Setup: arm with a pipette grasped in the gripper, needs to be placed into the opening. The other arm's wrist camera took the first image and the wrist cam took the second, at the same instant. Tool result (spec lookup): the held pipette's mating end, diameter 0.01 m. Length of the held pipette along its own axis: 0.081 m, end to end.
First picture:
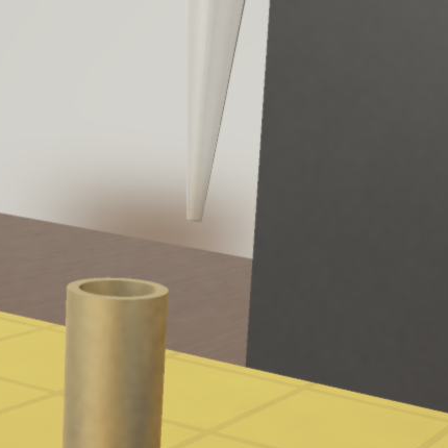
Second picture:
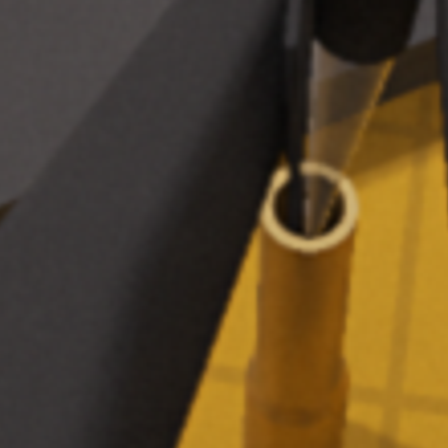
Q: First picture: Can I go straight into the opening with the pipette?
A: Not yet. Swing the pipette's back end 2.7° left and 4.1° toward the camera, pivoting on its lower end. Move the pipette 9.6 mm left and 5.1 mm away from the camera. Then slide it straight in.
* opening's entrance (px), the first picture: [118, 288]
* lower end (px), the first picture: [193, 220]
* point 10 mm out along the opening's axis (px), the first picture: [121, 216]
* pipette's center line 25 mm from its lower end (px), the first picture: [212, 30]
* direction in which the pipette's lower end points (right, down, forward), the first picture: [-0.13, 0.98, 0.13]
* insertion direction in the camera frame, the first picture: [-0.10, 0.97, 0.21]
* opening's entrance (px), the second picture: [309, 205]
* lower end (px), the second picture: [312, 232]
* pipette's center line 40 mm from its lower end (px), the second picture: [356, 38]
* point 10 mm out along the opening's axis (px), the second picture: [312, 163]
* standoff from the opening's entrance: 10.9 mm
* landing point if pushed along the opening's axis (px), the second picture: [309, 277]
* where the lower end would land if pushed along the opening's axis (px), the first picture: [189, 299]
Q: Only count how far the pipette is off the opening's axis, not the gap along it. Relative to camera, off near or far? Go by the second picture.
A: Near
